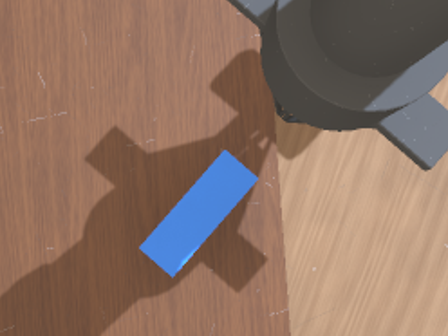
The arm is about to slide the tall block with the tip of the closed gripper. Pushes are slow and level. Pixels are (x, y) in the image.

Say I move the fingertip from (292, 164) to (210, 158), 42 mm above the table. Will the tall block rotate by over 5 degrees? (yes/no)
yes
